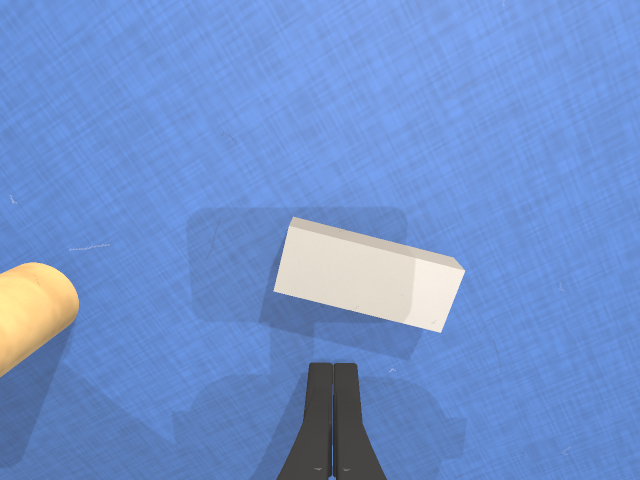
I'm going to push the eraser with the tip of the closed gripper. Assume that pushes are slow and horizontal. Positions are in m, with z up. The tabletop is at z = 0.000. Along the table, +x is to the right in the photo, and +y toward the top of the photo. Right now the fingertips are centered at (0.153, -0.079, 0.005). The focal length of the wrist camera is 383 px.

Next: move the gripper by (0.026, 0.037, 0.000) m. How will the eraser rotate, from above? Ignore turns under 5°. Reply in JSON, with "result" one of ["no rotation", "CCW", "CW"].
{"result": "CCW"}

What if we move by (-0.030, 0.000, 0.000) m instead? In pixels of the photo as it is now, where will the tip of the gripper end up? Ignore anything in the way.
(247, 384)

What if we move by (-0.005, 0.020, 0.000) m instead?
(317, 333)
